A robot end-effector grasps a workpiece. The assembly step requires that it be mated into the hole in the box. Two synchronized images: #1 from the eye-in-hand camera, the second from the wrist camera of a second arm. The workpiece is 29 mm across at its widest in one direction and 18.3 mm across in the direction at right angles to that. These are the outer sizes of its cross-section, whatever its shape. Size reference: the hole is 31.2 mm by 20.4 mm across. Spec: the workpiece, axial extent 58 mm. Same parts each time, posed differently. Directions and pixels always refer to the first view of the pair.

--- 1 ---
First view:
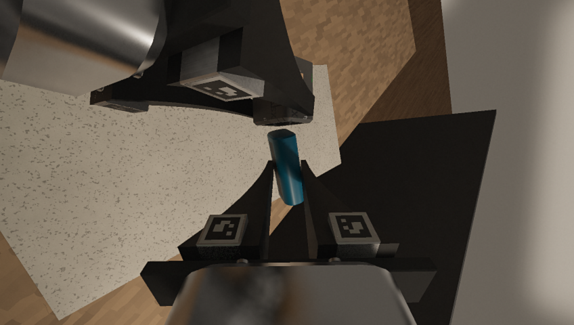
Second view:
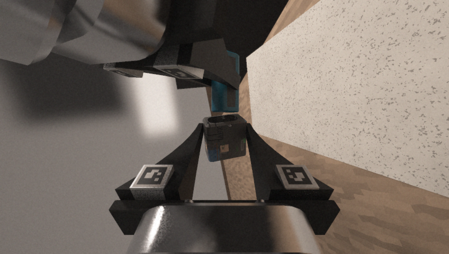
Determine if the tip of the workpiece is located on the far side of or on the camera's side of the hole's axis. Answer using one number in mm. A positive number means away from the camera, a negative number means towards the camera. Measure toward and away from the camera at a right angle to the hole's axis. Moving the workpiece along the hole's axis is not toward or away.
2.7
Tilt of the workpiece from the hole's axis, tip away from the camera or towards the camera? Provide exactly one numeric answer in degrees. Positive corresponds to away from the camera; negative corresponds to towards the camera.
-17
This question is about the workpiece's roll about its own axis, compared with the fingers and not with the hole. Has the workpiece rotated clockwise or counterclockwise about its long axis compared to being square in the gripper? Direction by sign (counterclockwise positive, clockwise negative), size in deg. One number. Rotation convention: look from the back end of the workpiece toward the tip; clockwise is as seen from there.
-19
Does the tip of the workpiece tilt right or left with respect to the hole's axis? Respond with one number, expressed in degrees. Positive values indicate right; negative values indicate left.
-9
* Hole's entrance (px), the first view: (283, 124)
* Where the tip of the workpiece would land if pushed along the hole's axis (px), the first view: (280, 124)

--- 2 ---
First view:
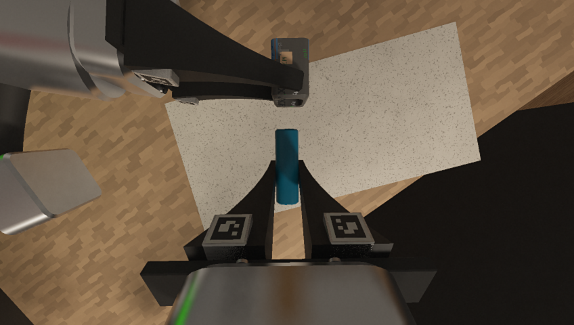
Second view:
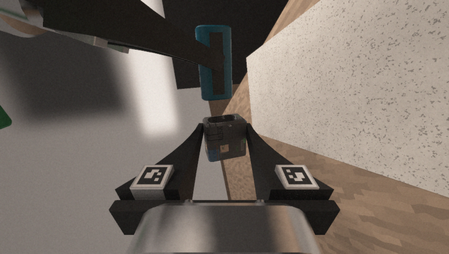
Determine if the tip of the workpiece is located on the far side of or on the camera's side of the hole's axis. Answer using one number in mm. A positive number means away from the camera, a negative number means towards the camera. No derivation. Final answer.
-5.5
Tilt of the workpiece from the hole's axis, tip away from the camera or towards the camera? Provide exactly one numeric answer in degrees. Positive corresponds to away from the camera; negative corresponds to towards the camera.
0
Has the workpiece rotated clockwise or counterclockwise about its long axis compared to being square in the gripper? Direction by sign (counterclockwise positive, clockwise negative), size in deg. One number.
0
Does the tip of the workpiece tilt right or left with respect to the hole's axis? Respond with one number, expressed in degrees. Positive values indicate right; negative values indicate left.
0
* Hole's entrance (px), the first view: (290, 102)
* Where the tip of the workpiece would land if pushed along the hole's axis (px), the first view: (286, 101)

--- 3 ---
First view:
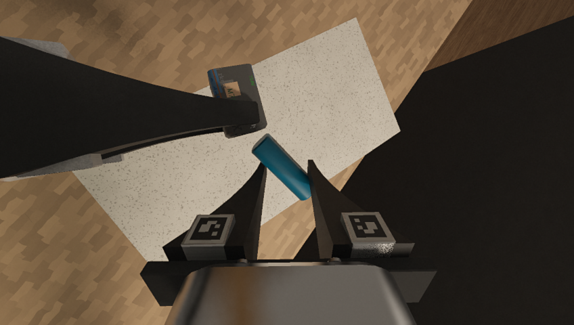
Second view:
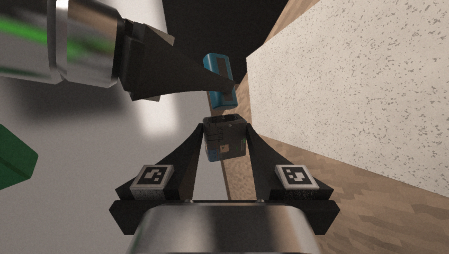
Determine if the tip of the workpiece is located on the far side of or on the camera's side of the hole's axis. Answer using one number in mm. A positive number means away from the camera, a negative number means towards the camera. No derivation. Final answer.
7.7
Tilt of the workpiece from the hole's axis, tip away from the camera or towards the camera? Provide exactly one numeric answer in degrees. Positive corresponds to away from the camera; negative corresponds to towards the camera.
-4
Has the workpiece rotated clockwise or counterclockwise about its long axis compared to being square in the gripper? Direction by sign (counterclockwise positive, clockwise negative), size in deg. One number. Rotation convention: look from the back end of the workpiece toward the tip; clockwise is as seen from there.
-6
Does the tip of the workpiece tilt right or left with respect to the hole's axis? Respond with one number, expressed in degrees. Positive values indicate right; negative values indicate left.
-29
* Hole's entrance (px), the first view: (245, 133)
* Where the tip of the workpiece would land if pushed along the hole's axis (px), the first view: (256, 131)
